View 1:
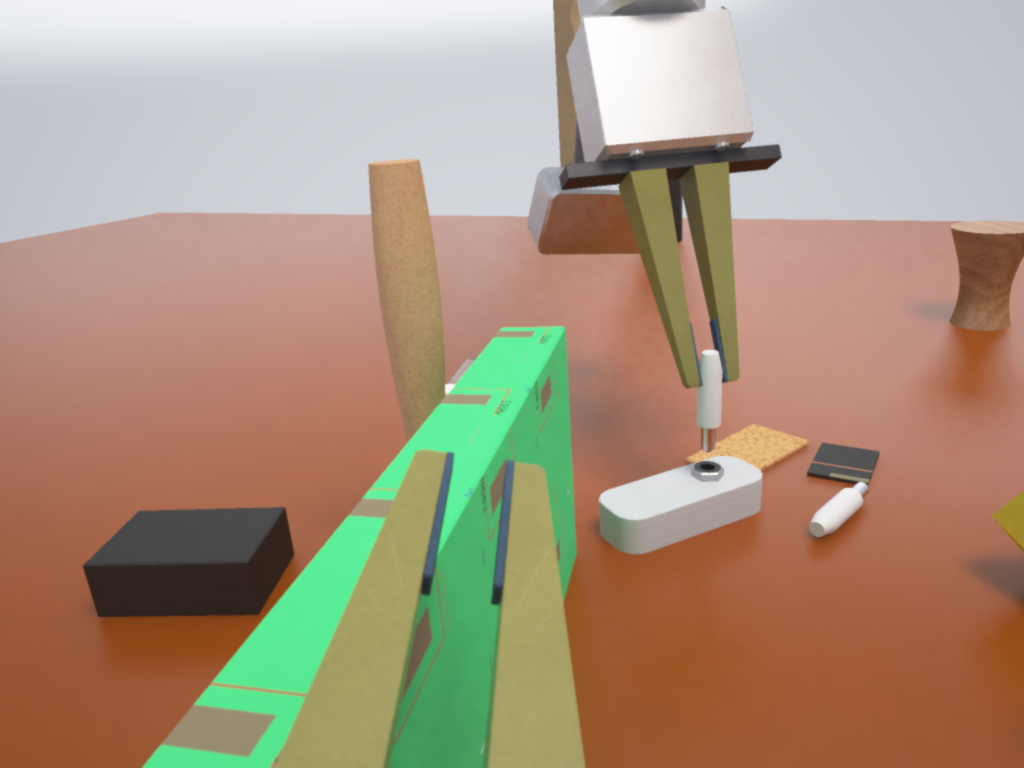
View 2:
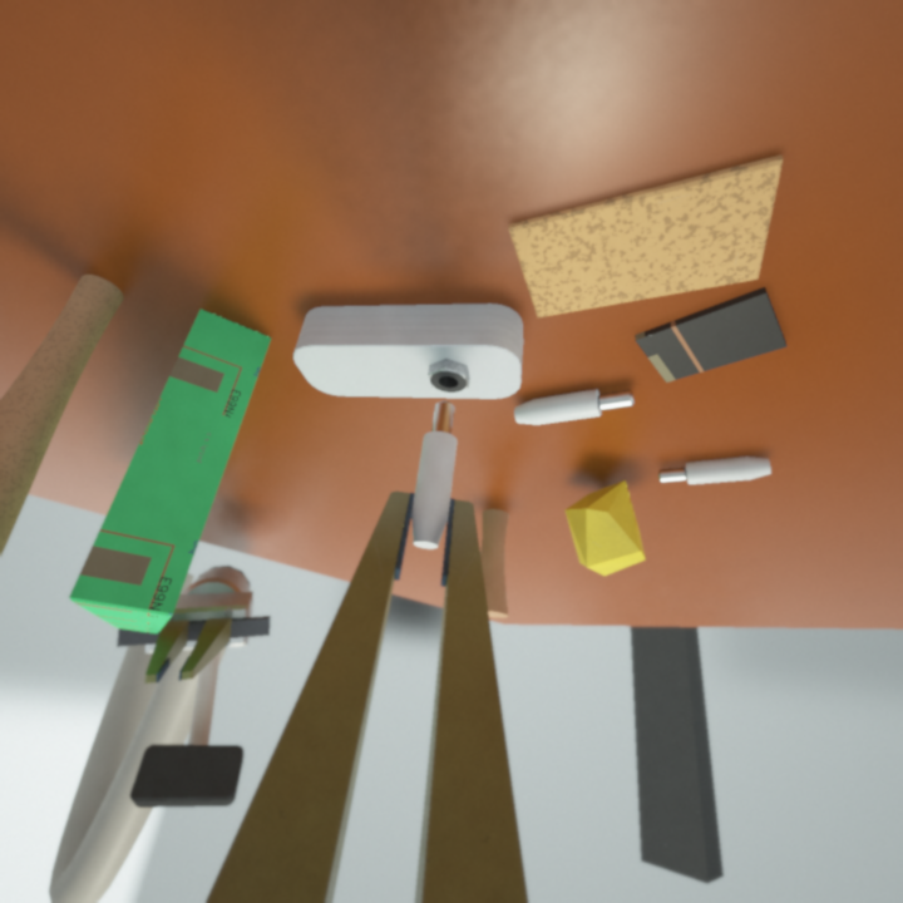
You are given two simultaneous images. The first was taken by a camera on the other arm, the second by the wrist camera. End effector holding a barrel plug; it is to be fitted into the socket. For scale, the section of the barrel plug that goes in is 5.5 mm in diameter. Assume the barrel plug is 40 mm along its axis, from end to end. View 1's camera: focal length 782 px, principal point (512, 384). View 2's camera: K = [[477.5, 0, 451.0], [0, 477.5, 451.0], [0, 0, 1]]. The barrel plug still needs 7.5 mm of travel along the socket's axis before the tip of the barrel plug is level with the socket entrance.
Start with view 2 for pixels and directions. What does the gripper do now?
It's lined up and straight, so push it straight in.
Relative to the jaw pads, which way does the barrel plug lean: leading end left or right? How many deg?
0°
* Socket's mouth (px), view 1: (707, 467)
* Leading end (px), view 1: (708, 449)
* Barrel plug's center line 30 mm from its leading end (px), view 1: (709, 377)
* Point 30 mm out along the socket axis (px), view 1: (708, 395)
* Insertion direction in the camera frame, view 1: [0.07, 0.93, 0.35]
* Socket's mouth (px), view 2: (448, 382)
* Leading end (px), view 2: (445, 404)
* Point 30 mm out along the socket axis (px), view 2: (434, 478)
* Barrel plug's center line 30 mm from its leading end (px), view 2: (431, 506)
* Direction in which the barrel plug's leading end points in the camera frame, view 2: [0.11, -0.89, 0.44]
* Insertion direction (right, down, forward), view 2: [0.12, -0.89, 0.44]
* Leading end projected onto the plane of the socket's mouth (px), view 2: (448, 382)
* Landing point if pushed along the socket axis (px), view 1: (707, 467)
